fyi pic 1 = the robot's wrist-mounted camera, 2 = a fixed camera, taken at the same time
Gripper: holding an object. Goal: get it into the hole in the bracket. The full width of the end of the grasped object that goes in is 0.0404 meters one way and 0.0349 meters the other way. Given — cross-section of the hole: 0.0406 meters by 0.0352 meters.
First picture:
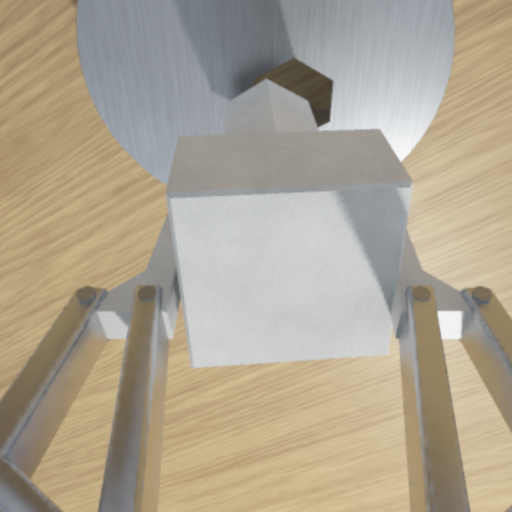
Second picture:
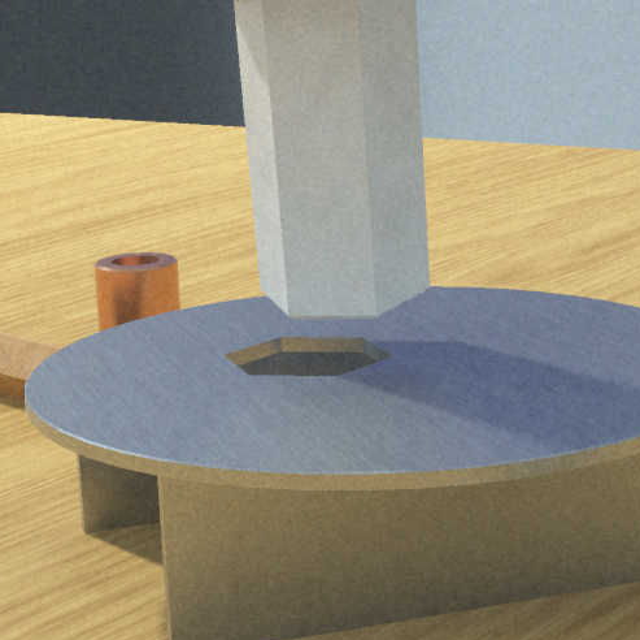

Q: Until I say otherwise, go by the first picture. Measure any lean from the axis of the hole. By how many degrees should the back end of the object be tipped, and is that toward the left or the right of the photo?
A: 5°, toward the left.
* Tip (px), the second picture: (344, 292)
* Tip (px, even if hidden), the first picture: (267, 123)
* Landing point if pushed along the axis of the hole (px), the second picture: (346, 345)
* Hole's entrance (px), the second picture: (307, 355)
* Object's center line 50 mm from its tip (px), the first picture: (275, 176)
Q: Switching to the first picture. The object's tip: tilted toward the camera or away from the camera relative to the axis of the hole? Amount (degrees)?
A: Away, 7°
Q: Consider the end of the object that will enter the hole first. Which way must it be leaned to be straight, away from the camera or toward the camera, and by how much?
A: Toward the camera, 7°
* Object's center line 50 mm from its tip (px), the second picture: (329, 82)
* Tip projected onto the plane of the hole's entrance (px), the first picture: (268, 109)
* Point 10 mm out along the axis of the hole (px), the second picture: (306, 313)
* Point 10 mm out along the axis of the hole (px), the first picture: (293, 111)
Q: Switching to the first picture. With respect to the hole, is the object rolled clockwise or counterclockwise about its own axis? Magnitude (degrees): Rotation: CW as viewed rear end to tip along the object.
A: Counterclockwise, 1°
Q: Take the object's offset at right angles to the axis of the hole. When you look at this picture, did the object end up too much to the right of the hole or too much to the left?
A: left
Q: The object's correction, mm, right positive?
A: 11.2 mm
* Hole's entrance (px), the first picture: (292, 101)
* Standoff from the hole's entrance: 12.8 mm
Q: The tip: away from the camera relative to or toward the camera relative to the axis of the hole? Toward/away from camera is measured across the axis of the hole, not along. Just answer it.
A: Away
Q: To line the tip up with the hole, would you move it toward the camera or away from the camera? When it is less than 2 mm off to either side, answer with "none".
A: Toward
